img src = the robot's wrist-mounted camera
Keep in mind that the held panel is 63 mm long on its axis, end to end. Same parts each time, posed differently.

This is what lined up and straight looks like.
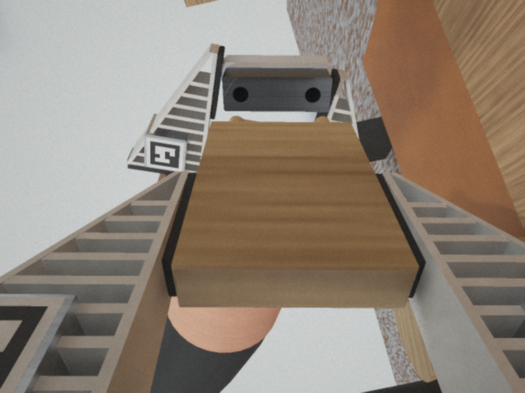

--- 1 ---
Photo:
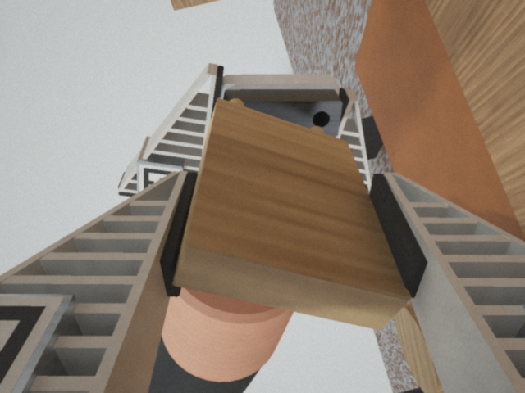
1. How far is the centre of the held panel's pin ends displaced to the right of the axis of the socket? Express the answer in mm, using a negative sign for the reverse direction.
-1.6
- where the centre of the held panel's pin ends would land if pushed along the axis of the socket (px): (275, 108)

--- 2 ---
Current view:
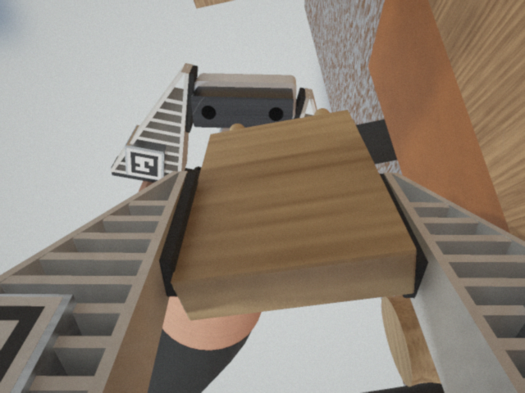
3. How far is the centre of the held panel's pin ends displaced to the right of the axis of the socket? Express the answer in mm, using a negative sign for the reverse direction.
12.5
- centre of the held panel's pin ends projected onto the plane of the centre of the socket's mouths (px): (279, 90)

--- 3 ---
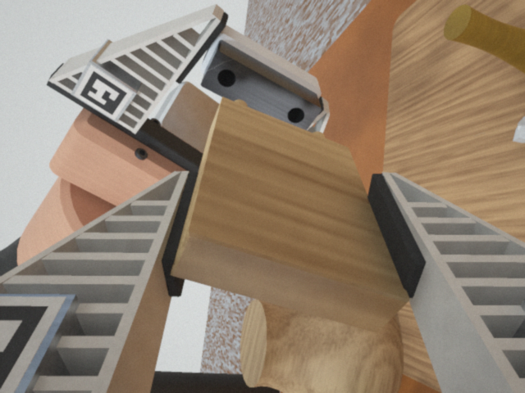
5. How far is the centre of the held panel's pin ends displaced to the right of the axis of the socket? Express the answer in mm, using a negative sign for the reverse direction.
4.7
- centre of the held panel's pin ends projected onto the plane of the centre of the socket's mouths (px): (277, 105)

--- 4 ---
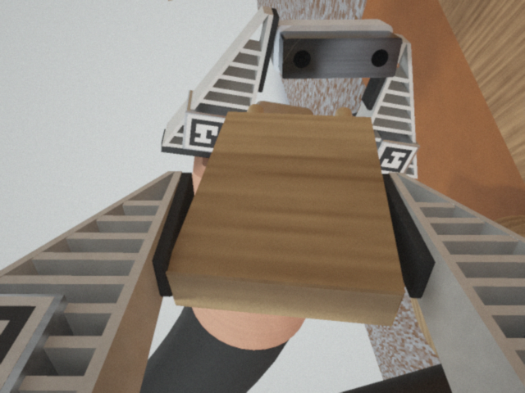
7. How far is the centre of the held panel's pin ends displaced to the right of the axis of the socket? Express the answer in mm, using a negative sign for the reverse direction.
-15.9
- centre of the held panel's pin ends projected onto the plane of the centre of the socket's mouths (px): (290, 90)

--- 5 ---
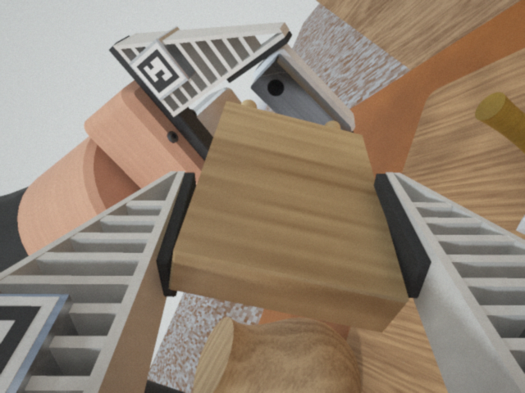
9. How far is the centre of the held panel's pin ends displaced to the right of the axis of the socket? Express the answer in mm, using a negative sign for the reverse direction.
-3.4
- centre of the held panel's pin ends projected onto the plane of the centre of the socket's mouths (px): (295, 98)
